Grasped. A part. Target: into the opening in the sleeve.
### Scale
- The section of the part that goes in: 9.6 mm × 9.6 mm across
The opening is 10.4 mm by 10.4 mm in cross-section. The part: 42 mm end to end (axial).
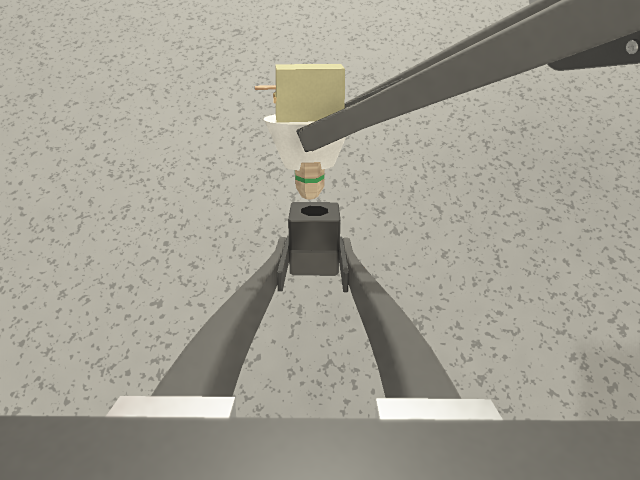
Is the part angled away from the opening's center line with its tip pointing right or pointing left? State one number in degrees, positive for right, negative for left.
-0.2
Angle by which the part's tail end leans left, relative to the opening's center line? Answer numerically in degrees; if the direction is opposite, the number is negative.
-0.2
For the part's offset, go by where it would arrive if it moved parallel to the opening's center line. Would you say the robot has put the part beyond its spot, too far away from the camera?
No
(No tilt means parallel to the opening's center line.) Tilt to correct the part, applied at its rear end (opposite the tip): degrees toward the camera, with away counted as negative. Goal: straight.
-8.9°
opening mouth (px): x=314, y=210
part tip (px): x=309, y=195
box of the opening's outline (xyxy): [300, 205, 328, 216]
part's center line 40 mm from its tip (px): x=309, y=72
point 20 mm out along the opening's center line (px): x=314, y=159
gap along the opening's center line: 10.5 mm
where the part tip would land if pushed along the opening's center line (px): x=309, y=222
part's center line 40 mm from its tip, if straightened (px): x=309, y=69
